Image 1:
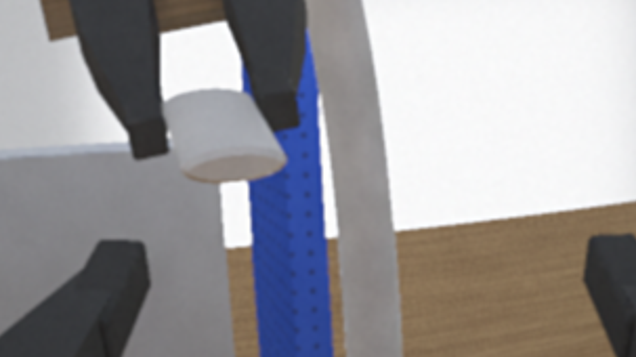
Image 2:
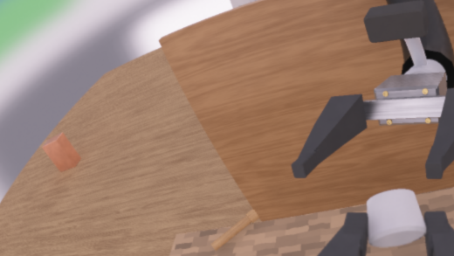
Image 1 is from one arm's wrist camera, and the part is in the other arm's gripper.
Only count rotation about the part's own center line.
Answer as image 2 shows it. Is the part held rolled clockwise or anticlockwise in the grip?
Anticlockwise
